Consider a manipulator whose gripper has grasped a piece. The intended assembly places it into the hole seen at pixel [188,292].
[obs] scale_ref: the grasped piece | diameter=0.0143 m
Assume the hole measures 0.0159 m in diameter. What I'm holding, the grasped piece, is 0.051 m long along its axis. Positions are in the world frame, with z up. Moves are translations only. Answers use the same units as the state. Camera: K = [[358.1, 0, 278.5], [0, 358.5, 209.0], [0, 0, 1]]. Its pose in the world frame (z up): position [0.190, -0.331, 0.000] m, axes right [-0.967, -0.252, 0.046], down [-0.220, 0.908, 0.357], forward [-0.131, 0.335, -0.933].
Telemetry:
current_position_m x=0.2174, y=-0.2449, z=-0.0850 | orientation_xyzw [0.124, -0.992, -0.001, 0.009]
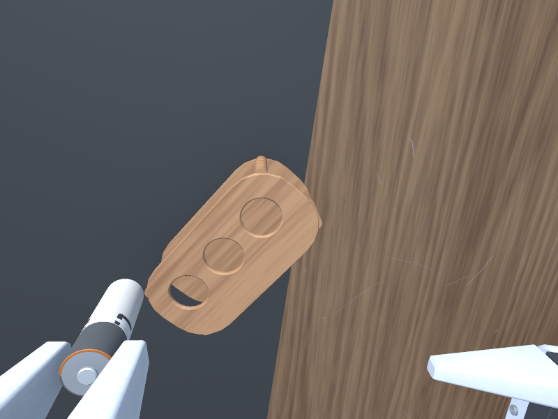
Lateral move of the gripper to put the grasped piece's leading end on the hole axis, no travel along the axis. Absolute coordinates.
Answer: x=0.1933, y=-0.2489, z=-0.0850

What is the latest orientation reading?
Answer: [0.124, -0.992, -0.001, 0.009]
